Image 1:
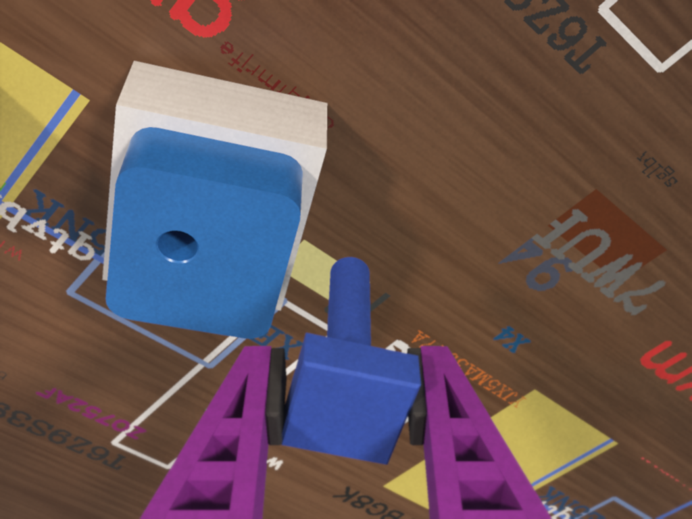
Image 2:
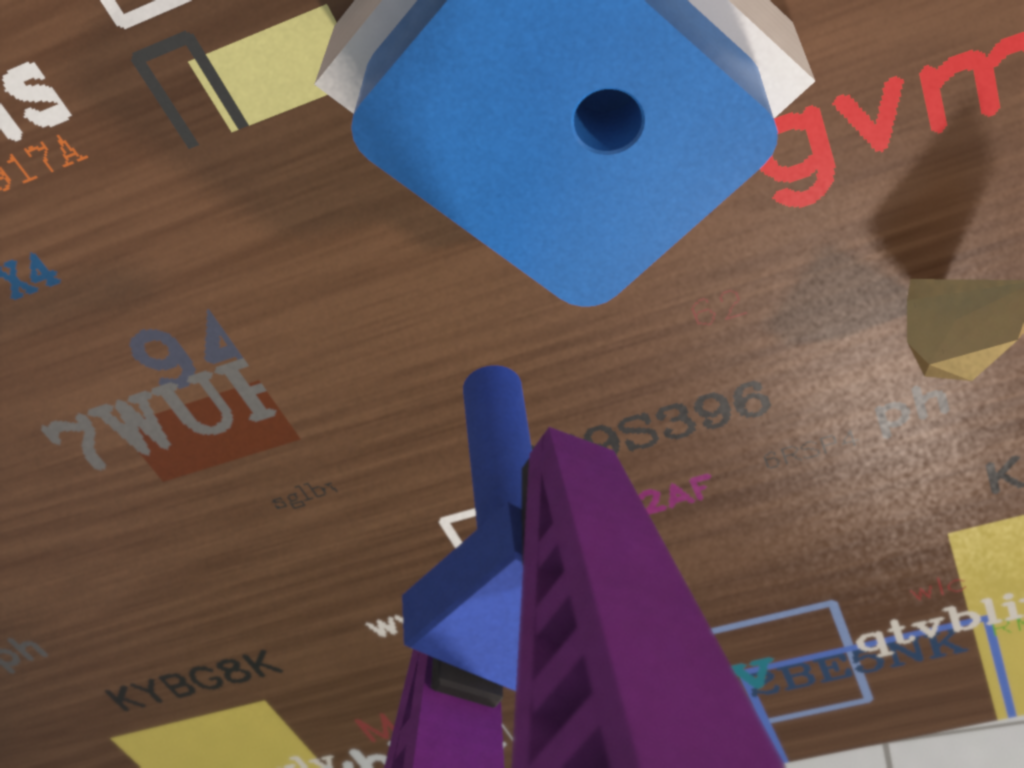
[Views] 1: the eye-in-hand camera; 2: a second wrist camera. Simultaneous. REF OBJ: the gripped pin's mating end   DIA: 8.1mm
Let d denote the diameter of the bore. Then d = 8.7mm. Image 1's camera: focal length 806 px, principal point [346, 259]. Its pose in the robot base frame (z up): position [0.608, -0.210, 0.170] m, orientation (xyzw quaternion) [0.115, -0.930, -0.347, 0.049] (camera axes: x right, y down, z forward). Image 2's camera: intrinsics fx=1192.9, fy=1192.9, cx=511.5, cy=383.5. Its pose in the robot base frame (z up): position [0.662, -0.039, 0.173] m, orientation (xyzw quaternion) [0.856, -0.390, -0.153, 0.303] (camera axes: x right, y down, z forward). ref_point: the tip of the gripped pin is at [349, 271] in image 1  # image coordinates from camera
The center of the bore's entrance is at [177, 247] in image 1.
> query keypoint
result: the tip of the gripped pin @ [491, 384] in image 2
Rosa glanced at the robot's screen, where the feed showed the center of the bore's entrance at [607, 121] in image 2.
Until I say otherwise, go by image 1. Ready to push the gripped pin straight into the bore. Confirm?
Not yet. Swing the gripped pin's back end 2° right and 7° to the far side, pivoting on its tip. Move the gripped pin 36.9 mm left and 7.5 mm to the far side. Then guide it straight in.
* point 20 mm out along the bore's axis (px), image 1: [162, 311]
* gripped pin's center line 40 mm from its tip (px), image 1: [347, 408]
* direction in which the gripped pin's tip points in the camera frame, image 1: [0.01, -0.56, 0.83]
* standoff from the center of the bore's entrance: 10.8 mm
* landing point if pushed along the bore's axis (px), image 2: [494, 337]
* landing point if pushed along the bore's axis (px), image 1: [349, 238]

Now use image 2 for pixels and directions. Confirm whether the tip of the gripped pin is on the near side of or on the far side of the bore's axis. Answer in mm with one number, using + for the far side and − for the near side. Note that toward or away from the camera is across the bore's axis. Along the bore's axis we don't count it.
+34.4

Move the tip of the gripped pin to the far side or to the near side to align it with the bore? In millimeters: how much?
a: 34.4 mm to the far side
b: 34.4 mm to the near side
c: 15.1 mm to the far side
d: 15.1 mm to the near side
b
